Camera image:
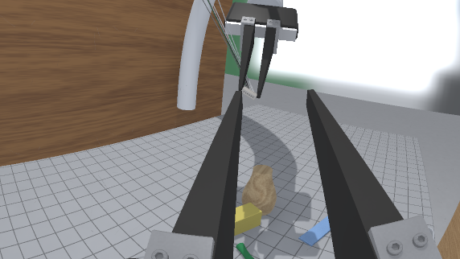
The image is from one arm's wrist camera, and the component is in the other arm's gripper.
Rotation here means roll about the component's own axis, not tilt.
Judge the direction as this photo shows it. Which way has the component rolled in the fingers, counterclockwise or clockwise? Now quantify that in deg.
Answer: Clockwise, 25 degrees

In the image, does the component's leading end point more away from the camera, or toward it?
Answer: Toward

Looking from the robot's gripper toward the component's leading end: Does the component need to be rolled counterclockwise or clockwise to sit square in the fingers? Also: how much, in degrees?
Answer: Clockwise, 25 degrees

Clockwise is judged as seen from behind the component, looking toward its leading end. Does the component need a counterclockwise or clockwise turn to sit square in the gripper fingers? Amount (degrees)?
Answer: Clockwise, 25 degrees
